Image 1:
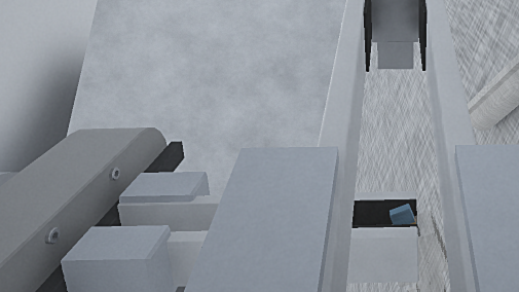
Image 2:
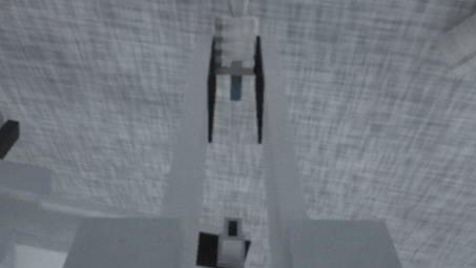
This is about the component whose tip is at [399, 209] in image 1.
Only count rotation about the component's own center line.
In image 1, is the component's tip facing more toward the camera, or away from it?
Toward
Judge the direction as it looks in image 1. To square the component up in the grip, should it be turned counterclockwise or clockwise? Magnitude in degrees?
Clockwise, 5.1°
